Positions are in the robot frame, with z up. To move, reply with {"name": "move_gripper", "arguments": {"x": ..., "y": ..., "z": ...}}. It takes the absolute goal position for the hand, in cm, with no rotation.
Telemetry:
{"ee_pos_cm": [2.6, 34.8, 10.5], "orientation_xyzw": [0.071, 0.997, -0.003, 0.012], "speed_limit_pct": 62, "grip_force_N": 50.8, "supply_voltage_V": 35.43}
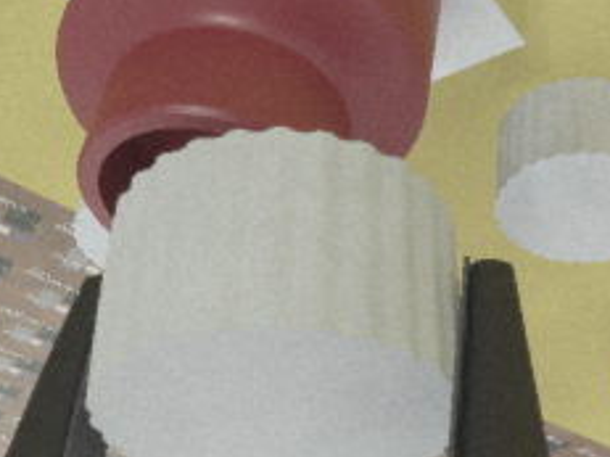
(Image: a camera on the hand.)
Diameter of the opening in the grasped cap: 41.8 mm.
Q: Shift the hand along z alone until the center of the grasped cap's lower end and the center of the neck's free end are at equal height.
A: {"name": "move_gripper", "arguments": {"x": 2.6, "y": 34.8, "z": 9.5}}

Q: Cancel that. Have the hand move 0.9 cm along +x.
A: {"name": "move_gripper", "arguments": {"x": 3.5, "y": 34.8, "z": 10.5}}
